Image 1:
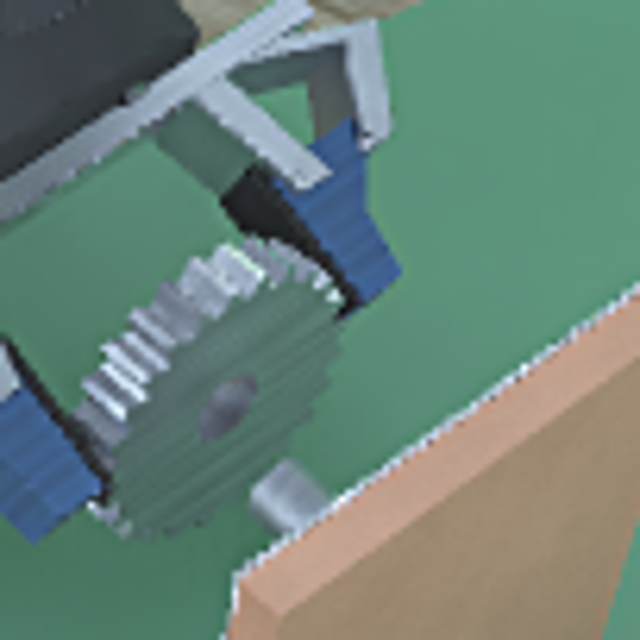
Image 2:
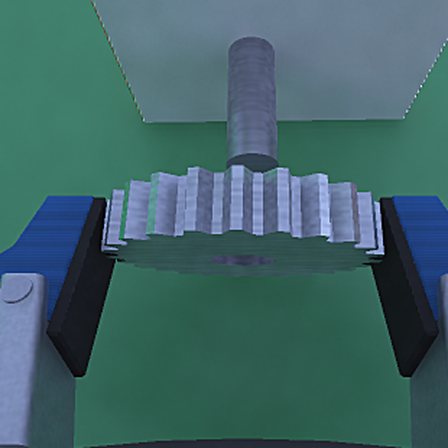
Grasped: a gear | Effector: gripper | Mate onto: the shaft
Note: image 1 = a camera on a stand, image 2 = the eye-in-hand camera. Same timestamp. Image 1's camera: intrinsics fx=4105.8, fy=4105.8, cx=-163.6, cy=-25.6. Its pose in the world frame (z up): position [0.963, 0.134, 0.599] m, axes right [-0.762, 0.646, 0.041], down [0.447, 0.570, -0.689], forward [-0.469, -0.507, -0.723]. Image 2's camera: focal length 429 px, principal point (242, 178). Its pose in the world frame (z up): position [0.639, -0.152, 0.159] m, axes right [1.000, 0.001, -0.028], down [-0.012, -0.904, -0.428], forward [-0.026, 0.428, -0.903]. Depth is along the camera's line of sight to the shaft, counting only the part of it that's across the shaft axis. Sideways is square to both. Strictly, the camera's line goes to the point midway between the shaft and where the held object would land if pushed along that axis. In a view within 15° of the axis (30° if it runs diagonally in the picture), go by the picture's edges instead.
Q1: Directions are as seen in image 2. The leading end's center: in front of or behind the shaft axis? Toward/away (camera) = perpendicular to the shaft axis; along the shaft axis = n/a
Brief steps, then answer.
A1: Image 2: leading end at (243, 213), shaft at (252, 165)
Image 1: leading end at (226, 408), shaft at (274, 486)
Let g be the gap along the axis, d the offset away from image 2's camera, and s the offset to the right in image 2
s ≈ -1.9 mm
In image 2 it looks 9.8 mm out along the axis: 0.89 g + 0.45 d + 0.01 s = 9.8
In image 1 it looks 13.9 mm out along the axis: 0.93 g - 0.31 d + 0.18 s = 13.9
Solving: g = 13.6 mm, d = -5.1 mm
So: in front

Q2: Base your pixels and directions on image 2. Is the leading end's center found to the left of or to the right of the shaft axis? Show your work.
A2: Leading end at (243, 213), shaft at (252, 165)
Gap along the axis ≈ 13.6 mm
Pushed straight on, it lands at (243, 155)
Its miss has a component of 8.6 px to the left
Scale that way ≈ 4.46 px/mm
Offset = 8.6 / 4.46 = 1.9 mm
So: left

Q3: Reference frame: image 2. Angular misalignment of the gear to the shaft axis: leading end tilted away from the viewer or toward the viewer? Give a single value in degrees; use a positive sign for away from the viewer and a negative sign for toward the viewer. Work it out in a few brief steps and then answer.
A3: If it were straight, the gear would be seen about 69° from end-on
It's seen about 75° from end-on
Its back end leans 75 - 69 = 6° away from the viewer, so its leading end points toward the viewer
So: -6
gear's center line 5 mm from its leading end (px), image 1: (205, 390)
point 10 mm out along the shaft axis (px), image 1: (230, 447)
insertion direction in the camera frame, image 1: [0.65, 0.57, -0.51]
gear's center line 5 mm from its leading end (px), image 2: (242, 237)
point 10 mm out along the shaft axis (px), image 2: (252, 206)
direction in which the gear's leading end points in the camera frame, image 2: [0.02, -0.94, 0.34]
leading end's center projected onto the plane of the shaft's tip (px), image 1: (286, 461)
